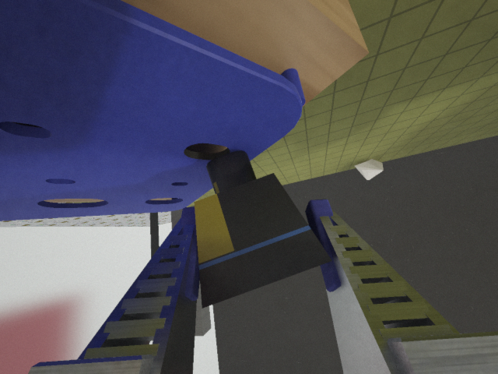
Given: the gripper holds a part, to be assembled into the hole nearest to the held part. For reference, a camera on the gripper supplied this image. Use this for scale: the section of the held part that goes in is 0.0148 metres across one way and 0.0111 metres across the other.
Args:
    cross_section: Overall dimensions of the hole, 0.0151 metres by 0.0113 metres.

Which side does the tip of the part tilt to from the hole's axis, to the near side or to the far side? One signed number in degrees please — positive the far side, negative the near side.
-5.4

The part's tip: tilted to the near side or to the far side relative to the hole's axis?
near side

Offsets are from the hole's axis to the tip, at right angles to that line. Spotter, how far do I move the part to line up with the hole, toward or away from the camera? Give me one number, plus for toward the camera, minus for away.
+3.3 mm

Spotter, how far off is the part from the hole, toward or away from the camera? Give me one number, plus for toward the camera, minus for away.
-3.3 mm

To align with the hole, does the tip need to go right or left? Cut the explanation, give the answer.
left

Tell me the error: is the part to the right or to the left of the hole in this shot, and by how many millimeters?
To the right, 5.9 millimeters

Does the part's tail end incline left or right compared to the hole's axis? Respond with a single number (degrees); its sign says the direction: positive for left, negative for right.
-11.7

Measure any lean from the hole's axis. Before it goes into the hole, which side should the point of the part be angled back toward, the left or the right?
It should be angled back toward the right.

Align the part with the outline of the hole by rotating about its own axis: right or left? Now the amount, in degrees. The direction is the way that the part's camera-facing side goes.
38.0° right

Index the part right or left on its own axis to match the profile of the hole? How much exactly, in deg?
38.0° right
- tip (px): (226, 159)
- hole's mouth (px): (207, 152)
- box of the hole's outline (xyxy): [184, 143, 229, 160]
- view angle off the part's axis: 73.0°
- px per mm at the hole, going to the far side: 1.4
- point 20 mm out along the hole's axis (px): (214, 212)
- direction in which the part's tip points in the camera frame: [-0.34, -0.93, 0.13]
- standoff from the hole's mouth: 1.7 mm
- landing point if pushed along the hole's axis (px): (225, 154)
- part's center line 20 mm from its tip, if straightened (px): (234, 216)
